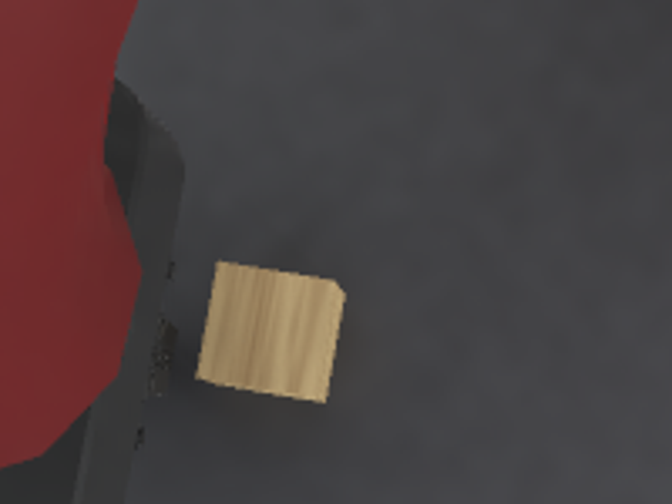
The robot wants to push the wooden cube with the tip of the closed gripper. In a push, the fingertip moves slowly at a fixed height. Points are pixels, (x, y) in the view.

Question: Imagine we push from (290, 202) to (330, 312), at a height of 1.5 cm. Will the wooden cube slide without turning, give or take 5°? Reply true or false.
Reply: false
